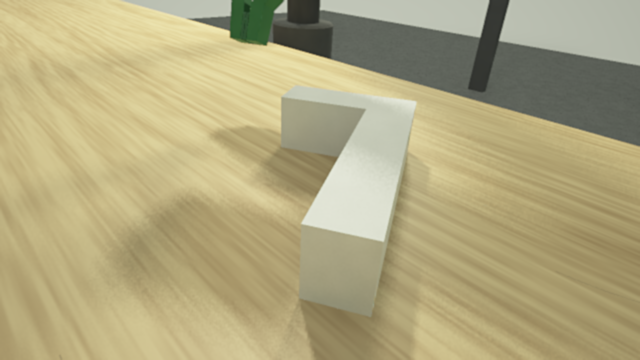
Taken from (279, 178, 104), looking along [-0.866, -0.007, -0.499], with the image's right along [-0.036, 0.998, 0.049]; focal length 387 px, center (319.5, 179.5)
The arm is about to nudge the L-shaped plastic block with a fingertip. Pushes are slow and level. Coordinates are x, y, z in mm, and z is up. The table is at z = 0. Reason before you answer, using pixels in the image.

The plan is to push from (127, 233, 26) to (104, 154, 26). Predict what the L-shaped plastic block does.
Center of mass: (358, 157)
Path: (447, 169) to (276, 137)
Looking along the push, its line passes 15 mm left of the center of mass.
Pushing on the left turns it clockwise.
Answer: It slides, and turns clockwise by about 35° (seen from above).
